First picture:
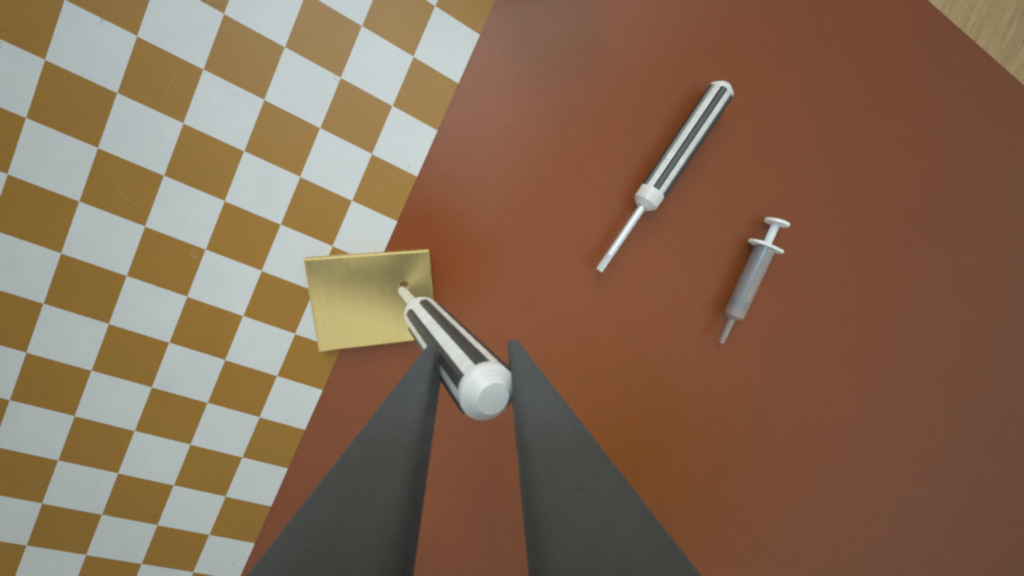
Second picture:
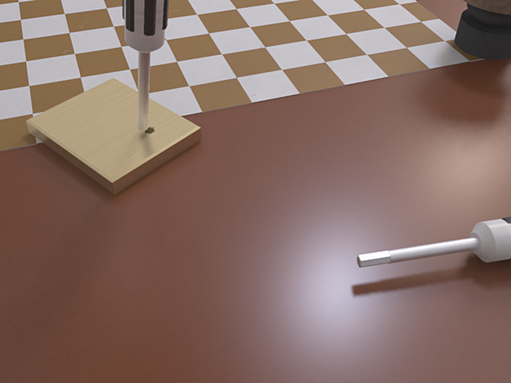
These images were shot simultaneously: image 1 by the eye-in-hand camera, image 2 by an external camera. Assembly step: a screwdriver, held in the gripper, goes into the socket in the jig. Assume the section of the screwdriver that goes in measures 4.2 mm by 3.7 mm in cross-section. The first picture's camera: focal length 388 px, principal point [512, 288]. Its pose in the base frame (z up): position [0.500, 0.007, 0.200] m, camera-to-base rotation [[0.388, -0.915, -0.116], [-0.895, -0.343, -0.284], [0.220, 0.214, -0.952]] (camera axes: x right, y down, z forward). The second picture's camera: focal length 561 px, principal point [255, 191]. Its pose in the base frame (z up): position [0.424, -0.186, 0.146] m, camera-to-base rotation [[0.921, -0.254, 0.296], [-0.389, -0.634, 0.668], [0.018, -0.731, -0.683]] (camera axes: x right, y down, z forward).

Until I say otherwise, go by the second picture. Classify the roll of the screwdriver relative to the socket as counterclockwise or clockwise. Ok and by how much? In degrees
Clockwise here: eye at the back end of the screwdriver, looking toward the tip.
clockwise, 6.2°

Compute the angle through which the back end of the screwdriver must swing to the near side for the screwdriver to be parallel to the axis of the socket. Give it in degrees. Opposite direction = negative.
-10.4

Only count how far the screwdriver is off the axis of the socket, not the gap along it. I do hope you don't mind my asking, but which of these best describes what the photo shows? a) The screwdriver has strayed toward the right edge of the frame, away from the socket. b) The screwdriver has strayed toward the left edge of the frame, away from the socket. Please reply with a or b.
b

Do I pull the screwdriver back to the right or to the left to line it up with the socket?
right

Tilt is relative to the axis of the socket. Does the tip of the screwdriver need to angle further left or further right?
Further right

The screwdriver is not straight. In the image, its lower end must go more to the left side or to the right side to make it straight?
right
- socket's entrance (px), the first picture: [404, 284]
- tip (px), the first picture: [402, 290]
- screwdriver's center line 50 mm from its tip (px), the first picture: [425, 317]
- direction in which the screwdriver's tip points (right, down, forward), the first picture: [-0.42, -0.20, 0.88]
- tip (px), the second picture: [142, 128]
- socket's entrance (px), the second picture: [149, 130]
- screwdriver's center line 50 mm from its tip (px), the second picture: [145, 24]
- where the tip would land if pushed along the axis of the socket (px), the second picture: [143, 131]
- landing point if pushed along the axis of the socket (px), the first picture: [402, 289]
